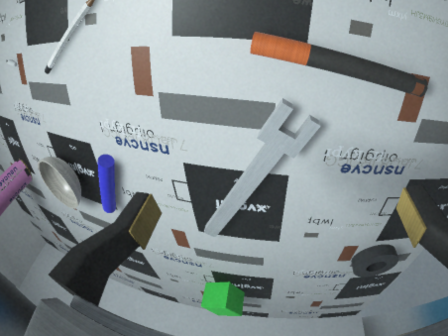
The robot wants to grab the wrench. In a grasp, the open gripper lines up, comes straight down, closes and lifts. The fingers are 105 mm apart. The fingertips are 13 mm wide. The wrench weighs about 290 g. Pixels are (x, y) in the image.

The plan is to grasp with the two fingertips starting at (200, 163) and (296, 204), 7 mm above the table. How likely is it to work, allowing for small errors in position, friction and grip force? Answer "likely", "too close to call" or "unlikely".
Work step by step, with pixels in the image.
Way in: clear.
The fingers overlap it by 3 mm from their tips.
Width at the pads: 16 mm
Once gripped, the pads press on it head-on.
Weight: about 290 g
Center of mass: (248, 182), 1 mm horizontally from the middle of where it's gripped
The pads can hold that.
Answer: likely
